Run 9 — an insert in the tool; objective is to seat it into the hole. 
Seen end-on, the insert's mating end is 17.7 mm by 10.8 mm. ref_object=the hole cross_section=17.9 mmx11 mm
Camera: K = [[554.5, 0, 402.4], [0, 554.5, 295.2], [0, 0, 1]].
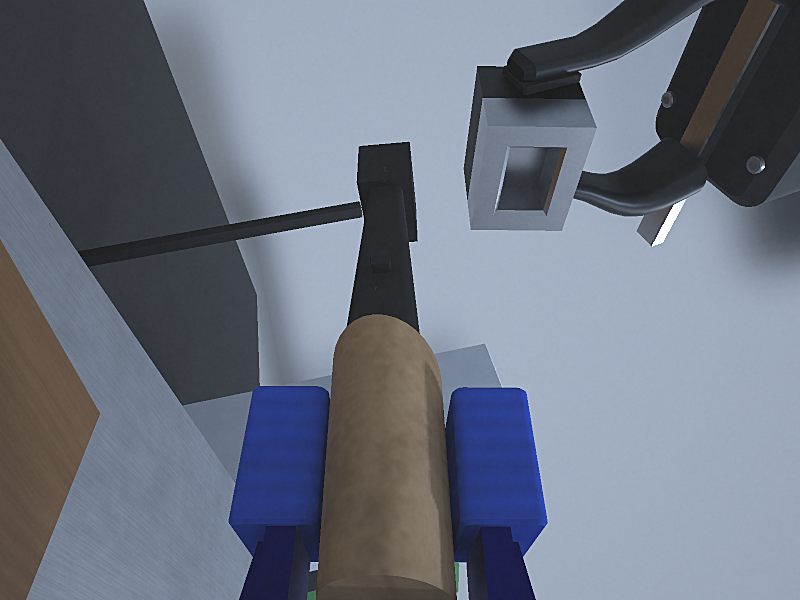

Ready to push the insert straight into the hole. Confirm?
No. Twist the insert 6.6 degrees clockwise, as seen from its tail end. Move the insert 30.6 mm right and 7.6 mm farther from the camera. Then guide it straight in.
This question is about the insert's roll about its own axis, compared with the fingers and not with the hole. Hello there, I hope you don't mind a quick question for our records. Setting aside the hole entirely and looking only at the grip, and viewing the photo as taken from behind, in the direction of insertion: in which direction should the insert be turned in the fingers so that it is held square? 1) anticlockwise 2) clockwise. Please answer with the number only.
2
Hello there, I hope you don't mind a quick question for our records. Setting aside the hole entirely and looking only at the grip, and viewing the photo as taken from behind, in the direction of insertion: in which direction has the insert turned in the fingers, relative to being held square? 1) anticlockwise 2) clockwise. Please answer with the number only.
1
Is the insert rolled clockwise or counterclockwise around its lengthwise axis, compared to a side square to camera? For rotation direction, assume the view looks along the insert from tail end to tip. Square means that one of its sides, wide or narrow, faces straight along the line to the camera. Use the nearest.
counterclockwise
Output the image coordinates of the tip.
[388, 175]
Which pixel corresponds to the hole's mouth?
[528, 183]
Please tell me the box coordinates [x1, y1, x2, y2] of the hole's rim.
[497, 149, 562, 213]
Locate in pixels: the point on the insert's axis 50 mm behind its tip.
[389, 368]
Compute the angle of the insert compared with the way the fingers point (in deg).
0.7 degrees
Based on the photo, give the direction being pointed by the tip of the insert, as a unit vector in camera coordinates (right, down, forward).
[-0.02, -0.78, 0.63]
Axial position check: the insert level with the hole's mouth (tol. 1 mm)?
yes
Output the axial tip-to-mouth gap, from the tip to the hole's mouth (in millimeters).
0.2 mm
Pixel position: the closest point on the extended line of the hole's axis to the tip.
[528, 183]
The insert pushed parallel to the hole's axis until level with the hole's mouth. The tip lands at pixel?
[388, 174]
